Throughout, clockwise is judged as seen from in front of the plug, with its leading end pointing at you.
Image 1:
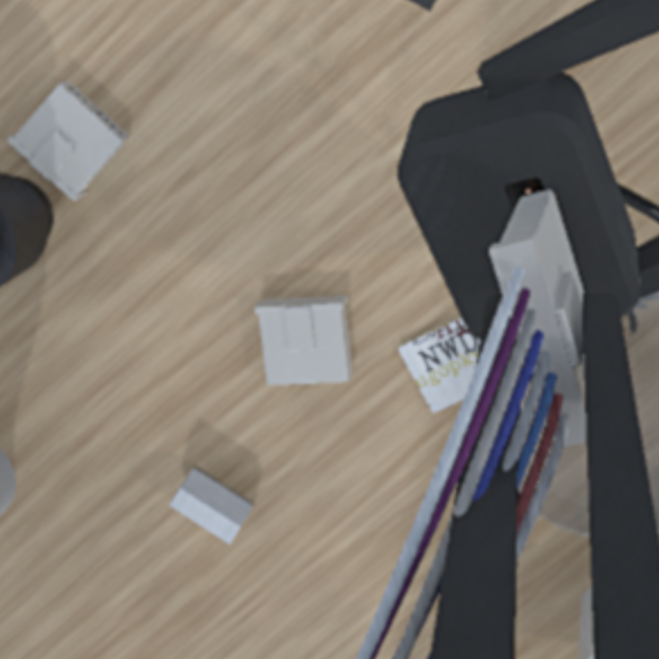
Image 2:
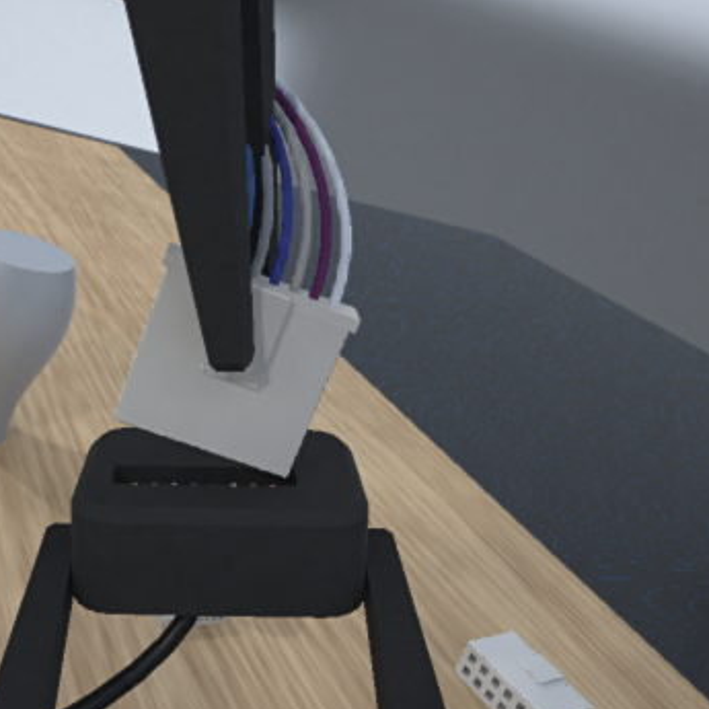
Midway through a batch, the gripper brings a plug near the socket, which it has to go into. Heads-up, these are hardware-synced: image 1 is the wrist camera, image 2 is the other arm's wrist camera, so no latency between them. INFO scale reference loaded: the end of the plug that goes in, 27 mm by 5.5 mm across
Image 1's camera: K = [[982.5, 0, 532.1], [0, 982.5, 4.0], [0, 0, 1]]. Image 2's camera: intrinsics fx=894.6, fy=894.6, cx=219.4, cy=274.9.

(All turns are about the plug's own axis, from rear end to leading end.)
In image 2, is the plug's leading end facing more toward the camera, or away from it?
away

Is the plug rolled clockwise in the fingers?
yes

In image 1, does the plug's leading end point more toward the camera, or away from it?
away
